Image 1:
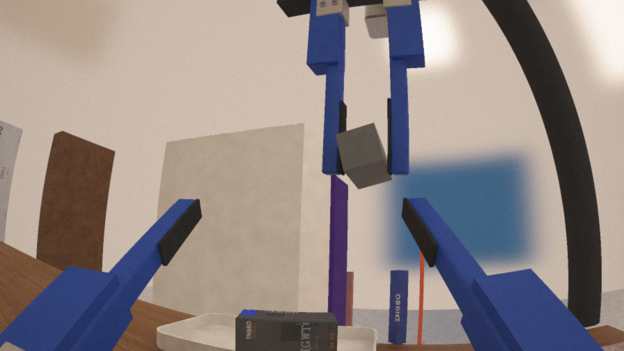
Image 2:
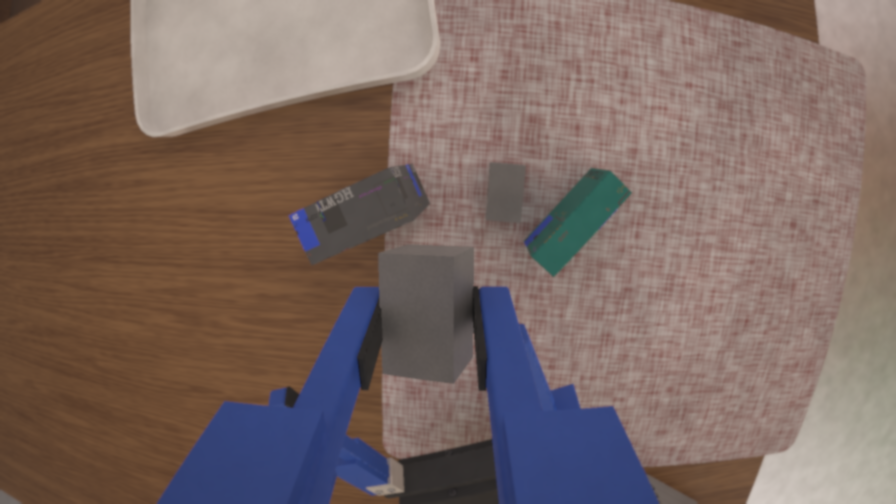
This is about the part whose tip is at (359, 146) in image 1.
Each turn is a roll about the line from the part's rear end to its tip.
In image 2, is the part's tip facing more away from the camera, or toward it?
away
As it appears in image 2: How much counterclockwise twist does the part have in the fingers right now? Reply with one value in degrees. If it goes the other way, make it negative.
-16
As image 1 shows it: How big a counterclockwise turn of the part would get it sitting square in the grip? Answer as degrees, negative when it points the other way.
-16
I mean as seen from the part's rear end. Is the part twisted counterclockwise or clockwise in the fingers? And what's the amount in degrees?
clockwise, 16 degrees
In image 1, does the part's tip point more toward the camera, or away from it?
toward
